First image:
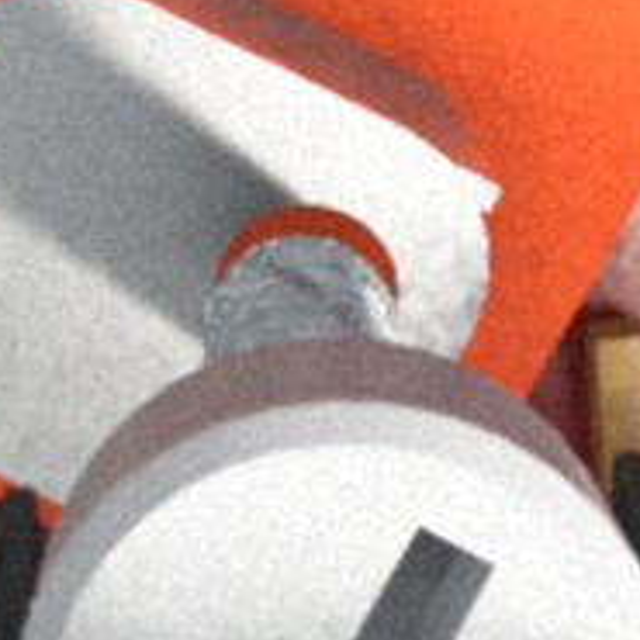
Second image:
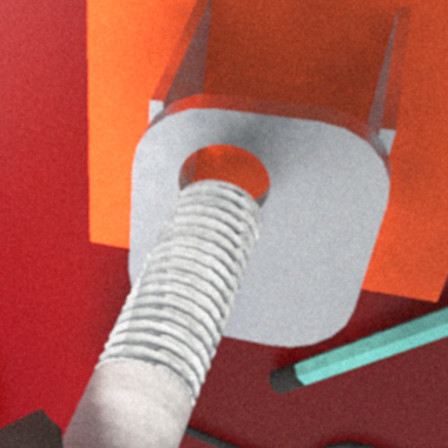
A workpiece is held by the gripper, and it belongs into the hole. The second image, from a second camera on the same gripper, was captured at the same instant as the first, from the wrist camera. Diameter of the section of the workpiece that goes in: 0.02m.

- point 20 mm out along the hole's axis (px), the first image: (319, 354)
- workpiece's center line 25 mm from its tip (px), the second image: (183, 294)
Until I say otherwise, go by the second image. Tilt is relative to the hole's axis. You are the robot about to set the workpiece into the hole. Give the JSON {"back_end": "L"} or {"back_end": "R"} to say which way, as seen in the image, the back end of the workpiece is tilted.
{"back_end": "L"}
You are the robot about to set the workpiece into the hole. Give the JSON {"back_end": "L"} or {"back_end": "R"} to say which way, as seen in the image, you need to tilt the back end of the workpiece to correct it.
{"back_end": "R"}
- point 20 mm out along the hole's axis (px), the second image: (204, 239)
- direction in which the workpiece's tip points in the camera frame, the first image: [0.04, -0.15, 0.99]
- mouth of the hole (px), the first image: (306, 293)
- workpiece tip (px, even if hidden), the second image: (218, 213)
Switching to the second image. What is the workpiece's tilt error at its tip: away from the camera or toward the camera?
The tip is off by 5° toward the camera.
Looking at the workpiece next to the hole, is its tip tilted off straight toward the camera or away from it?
Its tip is tilted off toward the camera.
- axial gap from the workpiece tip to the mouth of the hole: 9.5 mm
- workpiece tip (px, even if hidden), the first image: (300, 323)
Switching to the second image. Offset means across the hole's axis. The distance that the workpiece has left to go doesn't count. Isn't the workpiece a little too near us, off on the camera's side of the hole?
No
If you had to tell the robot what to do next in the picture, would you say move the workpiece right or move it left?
I'd say move it left.
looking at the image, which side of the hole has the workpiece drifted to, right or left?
right
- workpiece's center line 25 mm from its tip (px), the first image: (306, 383)
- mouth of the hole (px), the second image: (223, 183)
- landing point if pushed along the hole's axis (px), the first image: (294, 295)
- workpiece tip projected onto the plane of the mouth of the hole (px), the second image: (226, 187)
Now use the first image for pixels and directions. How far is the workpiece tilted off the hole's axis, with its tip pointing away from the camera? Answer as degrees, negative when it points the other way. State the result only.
6
